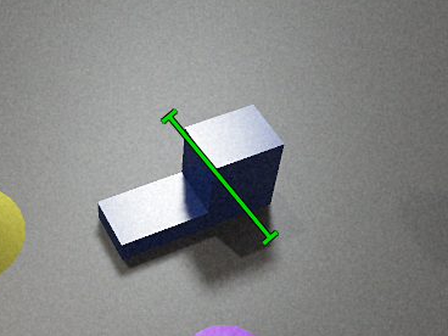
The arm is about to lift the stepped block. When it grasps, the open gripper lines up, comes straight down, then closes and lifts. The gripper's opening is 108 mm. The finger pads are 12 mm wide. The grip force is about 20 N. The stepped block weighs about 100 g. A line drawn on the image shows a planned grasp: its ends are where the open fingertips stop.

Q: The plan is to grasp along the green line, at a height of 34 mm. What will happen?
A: It's held firmly, and lifts cleanly.
